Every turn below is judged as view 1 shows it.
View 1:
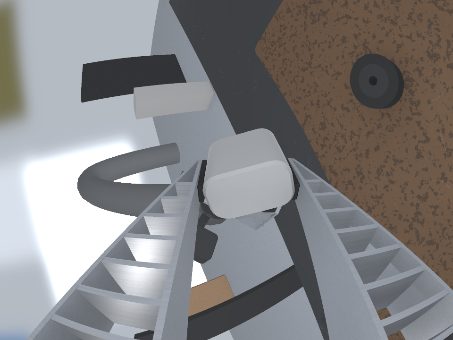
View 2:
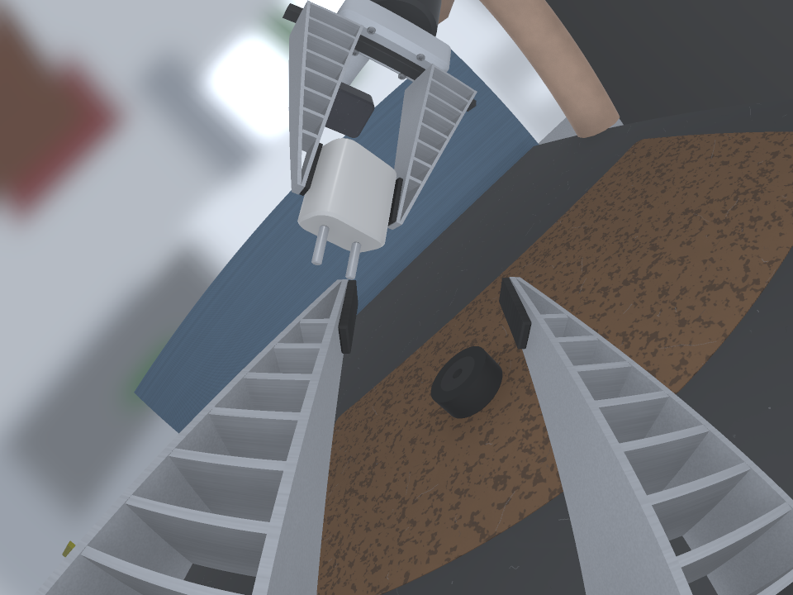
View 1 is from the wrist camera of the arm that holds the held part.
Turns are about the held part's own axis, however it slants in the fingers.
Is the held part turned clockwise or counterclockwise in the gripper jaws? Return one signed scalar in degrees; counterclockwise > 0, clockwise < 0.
16.3
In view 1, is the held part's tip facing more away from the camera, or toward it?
Away
